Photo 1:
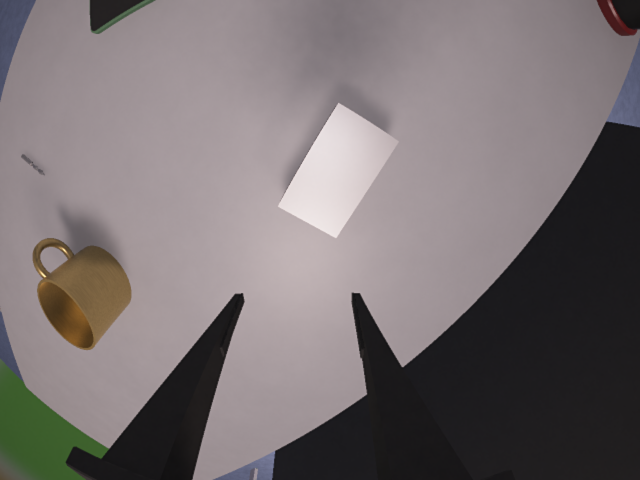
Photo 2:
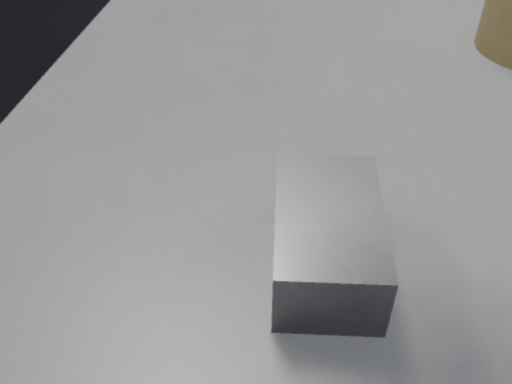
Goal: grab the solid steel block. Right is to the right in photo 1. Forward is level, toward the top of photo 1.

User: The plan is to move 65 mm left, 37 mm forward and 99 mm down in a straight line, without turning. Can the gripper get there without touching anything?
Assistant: Yes.
